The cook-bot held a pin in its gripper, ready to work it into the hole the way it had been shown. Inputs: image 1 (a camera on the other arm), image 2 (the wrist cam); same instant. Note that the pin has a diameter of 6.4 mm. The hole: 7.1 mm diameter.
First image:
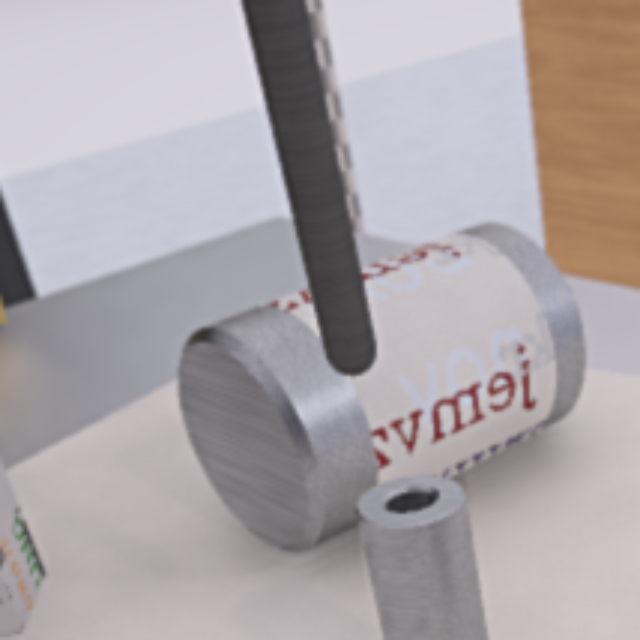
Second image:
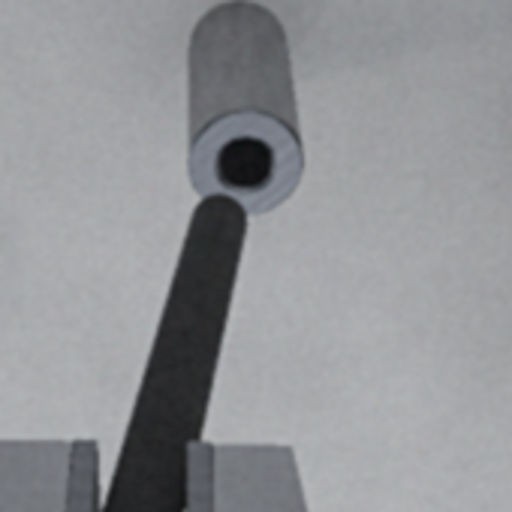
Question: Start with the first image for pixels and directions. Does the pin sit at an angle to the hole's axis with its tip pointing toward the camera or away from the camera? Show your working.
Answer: If it were straight, the pin would be seen about 70° from end-on
It's seen about 62° from end-on
Its back end leans 70 - 62 = 8° toward the camera, so its tip points away from the camera
Answer: Away
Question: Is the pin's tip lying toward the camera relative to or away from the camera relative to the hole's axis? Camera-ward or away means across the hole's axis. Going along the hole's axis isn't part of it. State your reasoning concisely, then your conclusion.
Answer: The first image: tip at x=355, y=372, hole at x=410, y=498
The second image: tip at x=222, y=210, hole at x=245, y=165
Let g be the gap along the axis, d the offset away from the first image's camera, and s the offset to the right in the first image
s ≈ -3.7 mm
In the first image it looks 16.0 mm out along the axis: 0.9 g + 0.43 d = 16.0
In the second image it looks -3.0 mm across the axis (right is positive): 0.93 d - 0.36 s = -3.0
Solving: g = 20.0 mm, d = -4.7 mm
Answer: Toward
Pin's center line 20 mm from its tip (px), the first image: x=319, y=209
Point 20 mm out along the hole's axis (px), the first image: x=382, y=354
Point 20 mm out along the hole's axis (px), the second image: x=251, y=247
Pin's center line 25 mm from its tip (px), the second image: x=192, y=325
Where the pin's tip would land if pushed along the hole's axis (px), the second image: x=219, y=130
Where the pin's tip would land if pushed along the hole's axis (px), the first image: x=385, y=518
